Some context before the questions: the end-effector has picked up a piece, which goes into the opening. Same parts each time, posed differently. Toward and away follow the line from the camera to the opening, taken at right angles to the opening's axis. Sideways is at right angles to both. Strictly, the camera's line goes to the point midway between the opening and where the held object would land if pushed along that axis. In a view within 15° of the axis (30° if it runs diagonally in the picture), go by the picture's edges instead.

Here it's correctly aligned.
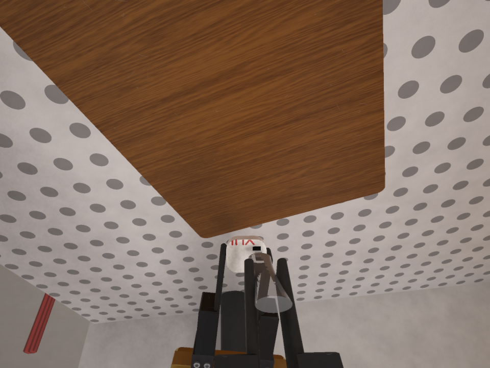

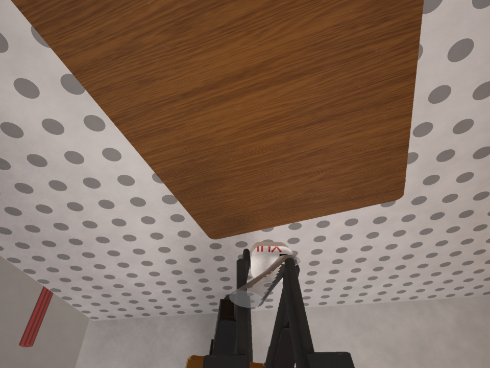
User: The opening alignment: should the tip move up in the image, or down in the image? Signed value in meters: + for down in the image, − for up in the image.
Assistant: 0.001
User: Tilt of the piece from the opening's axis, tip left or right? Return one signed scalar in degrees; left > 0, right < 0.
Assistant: -22
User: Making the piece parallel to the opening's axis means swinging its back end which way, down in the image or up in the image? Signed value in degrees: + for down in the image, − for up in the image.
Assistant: 1
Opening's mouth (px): (283, 256)
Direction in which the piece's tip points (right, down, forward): [0.36, 0.03, 0.93]

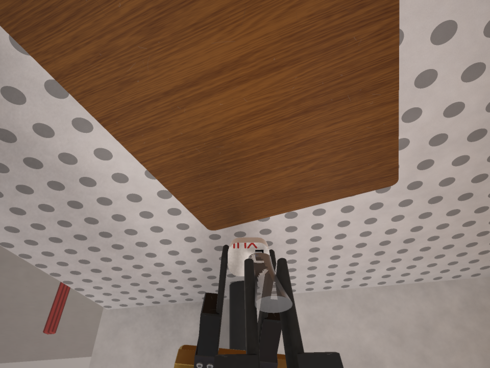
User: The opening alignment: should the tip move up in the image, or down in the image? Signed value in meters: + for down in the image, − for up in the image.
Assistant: 0.001
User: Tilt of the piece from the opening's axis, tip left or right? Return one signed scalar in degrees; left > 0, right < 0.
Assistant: 2
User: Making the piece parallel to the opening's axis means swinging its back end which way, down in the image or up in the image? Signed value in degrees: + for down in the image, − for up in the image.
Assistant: 3
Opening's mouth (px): (259, 251)
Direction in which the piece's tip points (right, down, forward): [-0.02, 0.01, 1.00]

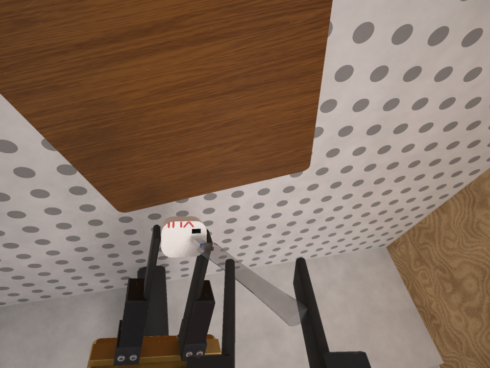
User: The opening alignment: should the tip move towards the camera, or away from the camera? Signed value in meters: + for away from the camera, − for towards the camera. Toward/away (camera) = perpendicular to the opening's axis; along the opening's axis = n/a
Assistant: -0.003
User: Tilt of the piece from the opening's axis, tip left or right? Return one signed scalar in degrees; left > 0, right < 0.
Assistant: 14
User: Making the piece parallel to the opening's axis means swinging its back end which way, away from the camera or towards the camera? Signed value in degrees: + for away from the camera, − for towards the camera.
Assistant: -16
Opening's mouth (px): (196, 231)
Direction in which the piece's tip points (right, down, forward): [-0.60, -0.21, 0.77]

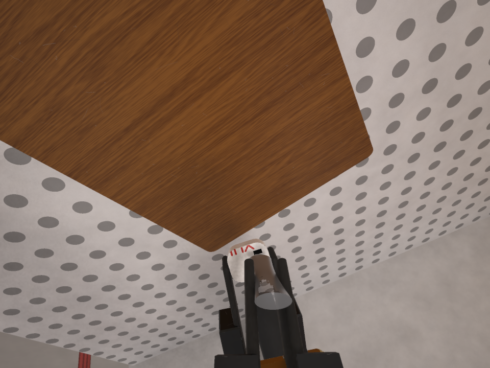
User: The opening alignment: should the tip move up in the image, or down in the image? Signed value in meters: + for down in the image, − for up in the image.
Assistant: -0.001
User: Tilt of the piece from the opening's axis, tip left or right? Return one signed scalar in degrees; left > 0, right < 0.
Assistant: 0
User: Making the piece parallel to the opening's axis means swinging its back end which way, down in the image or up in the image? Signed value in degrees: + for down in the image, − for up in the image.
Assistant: 2
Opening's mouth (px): (257, 251)
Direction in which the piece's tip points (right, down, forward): [-0.01, 0.04, 1.00]

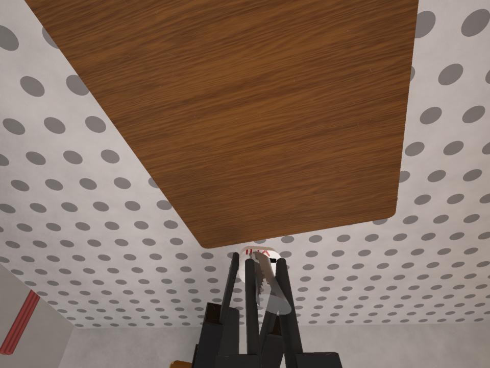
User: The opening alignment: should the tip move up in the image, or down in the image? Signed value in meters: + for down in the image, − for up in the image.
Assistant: 0.006
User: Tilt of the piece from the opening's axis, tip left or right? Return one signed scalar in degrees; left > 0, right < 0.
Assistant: -1
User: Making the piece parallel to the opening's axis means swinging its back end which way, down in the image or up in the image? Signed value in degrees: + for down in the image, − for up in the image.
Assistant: -3
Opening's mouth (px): (272, 260)
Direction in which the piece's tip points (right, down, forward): [-0.02, 0.01, 1.00]

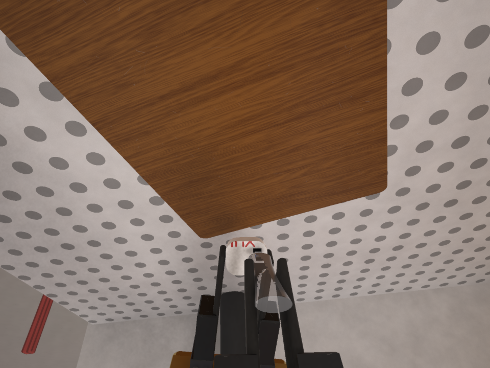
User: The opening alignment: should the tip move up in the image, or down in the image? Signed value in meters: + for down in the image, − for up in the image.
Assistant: 0.000
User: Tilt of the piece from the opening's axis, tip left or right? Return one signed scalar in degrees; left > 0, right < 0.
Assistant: 0
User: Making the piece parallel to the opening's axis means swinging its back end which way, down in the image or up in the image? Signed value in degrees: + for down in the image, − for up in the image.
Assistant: 0
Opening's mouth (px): (257, 250)
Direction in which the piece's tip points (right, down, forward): [-0.02, 0.01, 1.00]

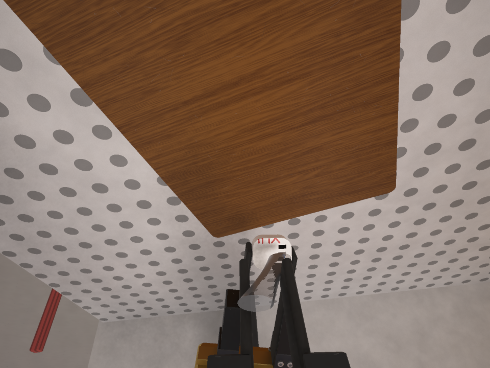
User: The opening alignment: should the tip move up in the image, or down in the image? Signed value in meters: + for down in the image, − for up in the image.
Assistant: 0.000
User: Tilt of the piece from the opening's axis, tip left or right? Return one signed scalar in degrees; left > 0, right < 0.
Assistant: -15
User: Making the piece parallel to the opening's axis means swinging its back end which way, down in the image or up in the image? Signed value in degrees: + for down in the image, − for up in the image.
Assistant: 0
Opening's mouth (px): (282, 246)
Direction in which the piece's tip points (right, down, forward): [0.24, 0.01, 0.97]
